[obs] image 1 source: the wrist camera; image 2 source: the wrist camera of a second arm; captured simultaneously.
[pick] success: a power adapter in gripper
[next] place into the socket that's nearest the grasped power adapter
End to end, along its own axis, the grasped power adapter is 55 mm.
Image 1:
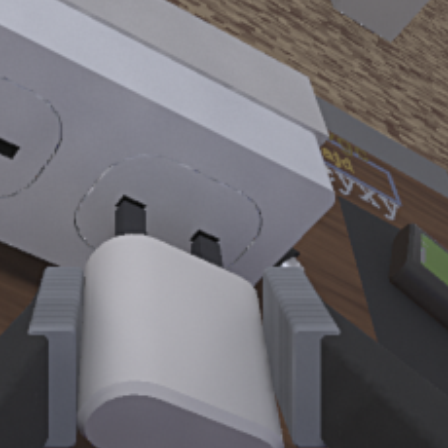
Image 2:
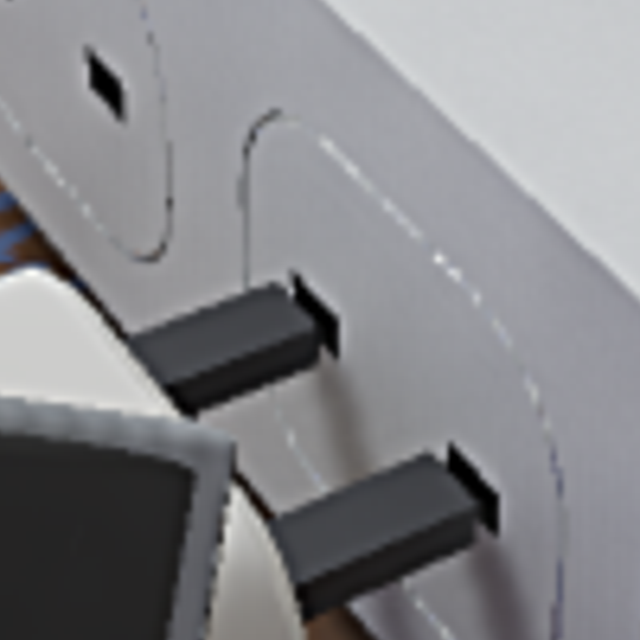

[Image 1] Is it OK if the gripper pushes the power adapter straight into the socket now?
Yes. It's lined up and straight, so push it straight in.
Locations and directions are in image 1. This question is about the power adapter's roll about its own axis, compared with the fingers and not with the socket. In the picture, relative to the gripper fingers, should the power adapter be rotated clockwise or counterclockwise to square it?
It should be rotated counterclockwise.
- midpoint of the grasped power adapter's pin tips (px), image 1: (168, 226)
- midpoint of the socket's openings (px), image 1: (168, 223)
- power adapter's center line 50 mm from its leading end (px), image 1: (180, 420)
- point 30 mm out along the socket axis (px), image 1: (175, 325)
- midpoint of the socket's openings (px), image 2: (390, 399)
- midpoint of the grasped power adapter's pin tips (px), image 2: (377, 404)
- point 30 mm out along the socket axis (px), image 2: (9, 556)
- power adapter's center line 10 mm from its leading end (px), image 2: (256, 455)
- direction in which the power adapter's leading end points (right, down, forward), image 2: [0.81, -0.31, 0.49]
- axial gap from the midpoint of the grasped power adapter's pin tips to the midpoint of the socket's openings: 1.1 mm
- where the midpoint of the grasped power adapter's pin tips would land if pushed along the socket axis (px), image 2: (390, 399)
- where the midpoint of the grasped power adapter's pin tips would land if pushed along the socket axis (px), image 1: (168, 223)
